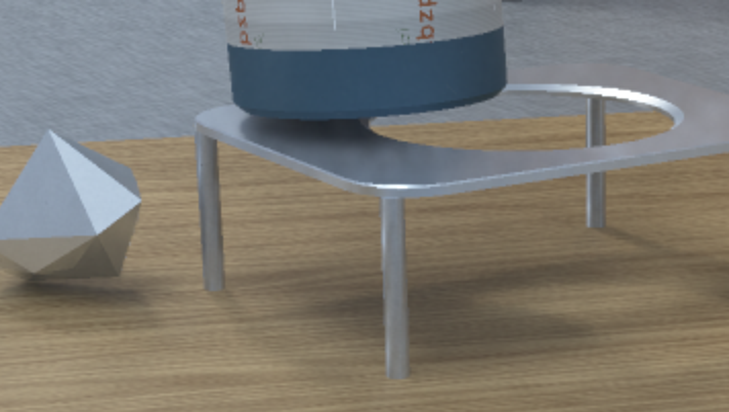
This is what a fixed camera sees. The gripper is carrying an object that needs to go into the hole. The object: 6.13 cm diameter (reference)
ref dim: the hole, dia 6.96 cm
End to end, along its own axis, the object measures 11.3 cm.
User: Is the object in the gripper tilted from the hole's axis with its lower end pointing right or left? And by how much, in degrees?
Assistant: right, 3 degrees

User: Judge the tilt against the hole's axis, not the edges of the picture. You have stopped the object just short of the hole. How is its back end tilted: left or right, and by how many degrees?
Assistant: Left, 3°

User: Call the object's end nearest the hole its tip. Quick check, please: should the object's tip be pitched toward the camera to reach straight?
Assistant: No

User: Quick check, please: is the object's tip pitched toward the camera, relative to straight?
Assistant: Yes

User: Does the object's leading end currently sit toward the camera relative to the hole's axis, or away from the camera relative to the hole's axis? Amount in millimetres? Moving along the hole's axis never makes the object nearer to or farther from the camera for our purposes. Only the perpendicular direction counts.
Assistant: Can't tell exactly from this view: somewhere between 11.0 mm toward and 1.0 mm toward. I'd look again from closer, or from another side.
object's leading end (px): [371, 100]
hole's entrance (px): [522, 115]
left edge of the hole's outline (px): [368, 117]
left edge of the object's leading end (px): [243, 108]
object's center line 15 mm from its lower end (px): [365, 32]
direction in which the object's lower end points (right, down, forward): [0.05, 0.95, 0.30]
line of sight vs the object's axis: 83 degrees
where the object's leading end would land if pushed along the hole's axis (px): [372, 120]
